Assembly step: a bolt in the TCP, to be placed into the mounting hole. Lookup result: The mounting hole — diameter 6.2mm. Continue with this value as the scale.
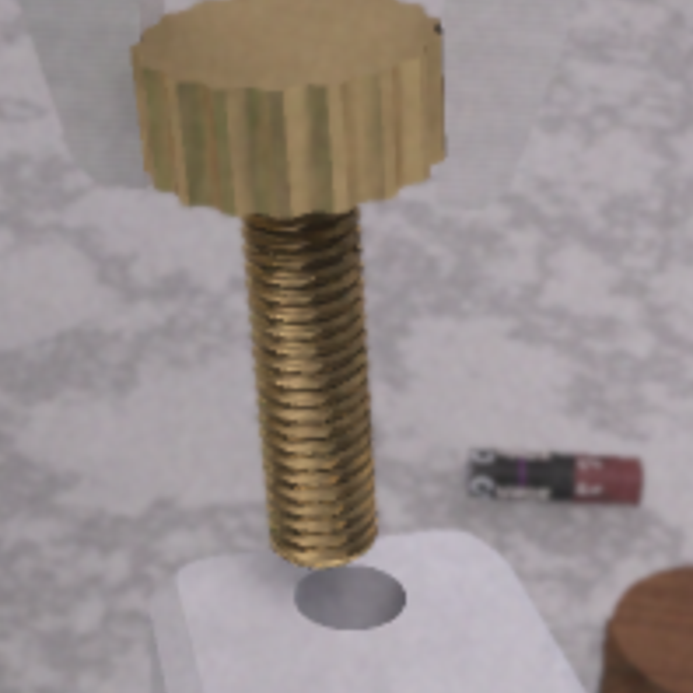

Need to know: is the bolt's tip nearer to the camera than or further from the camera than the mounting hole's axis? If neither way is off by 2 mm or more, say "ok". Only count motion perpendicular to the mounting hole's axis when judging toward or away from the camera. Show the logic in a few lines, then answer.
Leading end at (323, 536), mounting hole at (349, 596)
Gap along the axis ≈ 4.1 mm
Pushed straight in, it lands at (322, 602)
Its miss has a component of 6.3 px nearer to the camera
Scale that way ≈ 10.72 px/mm
Offset = 6.3 / 10.72 = 0.6 mm
So: ok
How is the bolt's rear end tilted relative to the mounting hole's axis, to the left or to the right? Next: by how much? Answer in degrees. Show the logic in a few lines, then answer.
Leading end at (323, 536)
20 mm back along its center line: (299, 198)
If it were straight, that would be at (332, 186)
The difference has a component of 32.0 px to the left
At about 20.52 px/mm, that's 32.0 / 20.52 = 1.6 mm
Its rear end leans asin(1.6 / 20) = 5° that way, so its leading end points to the right
So: Left, 5°
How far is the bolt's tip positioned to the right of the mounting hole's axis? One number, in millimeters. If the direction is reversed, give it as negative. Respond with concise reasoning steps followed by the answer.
Leading end at (323, 536), mounting hole at (349, 596)
Gap along the axis ≈ 4.1 mm
Pushed straight in, it lands at (322, 602)
Its miss has a component of 27.5 px to the left
Scale that way ≈ 18.3 px/mm
Offset = 27.5 / 18.3 = 1.5 mm
So: -1.5
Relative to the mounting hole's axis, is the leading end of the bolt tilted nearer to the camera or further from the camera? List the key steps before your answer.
If it were straight, the bolt would be seen about 58° from end-on
It's seen about 53° from end-on
Its rear end leans 58 - 53 = 5° nearer to the camera, so its leading end points further from the camera
So: Further
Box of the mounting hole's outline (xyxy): [293, 564, 406, 630]
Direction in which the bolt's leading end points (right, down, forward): [0.05, 0.91, 0.42]
